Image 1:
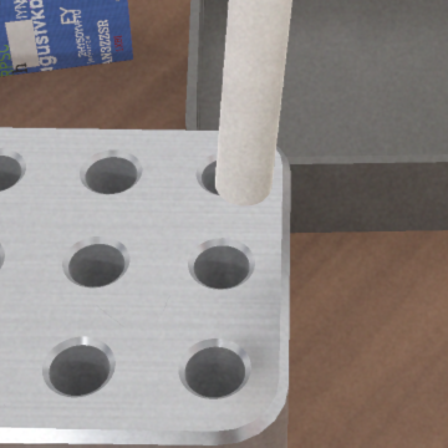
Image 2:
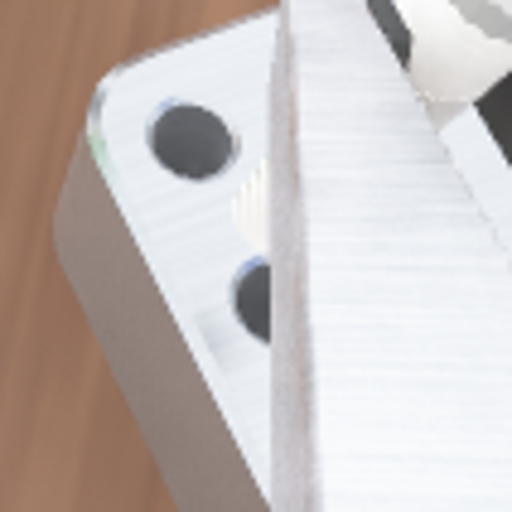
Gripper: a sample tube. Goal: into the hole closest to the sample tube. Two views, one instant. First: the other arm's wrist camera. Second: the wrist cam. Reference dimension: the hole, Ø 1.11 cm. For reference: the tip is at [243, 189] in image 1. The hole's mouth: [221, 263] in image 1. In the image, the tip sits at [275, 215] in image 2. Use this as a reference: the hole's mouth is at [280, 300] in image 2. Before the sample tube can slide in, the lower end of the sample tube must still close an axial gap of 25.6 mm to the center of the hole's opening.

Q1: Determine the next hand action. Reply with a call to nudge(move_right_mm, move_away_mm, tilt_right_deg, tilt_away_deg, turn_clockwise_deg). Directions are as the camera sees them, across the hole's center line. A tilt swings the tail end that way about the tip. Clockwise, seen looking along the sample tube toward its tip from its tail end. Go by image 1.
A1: nudge(-4.5, 4.5, -5, -7, 0)
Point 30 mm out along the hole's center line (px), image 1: [217, 155]
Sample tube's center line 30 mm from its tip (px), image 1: [255, 50]
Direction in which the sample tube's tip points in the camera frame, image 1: [-0.09, 0.82, 0.56]
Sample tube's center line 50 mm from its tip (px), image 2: [383, 106]
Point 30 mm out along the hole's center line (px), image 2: [336, 220]
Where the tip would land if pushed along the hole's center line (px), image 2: [233, 284]
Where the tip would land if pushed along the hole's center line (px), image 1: [244, 280]

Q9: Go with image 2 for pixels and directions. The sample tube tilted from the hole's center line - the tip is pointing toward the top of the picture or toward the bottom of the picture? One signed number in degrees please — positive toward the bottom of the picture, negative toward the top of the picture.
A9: -9

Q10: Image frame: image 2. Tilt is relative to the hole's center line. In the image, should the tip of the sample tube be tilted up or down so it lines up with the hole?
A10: down

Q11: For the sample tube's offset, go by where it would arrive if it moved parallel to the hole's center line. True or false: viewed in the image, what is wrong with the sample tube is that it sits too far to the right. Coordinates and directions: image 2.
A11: False

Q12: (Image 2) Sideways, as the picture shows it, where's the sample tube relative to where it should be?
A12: Too far left
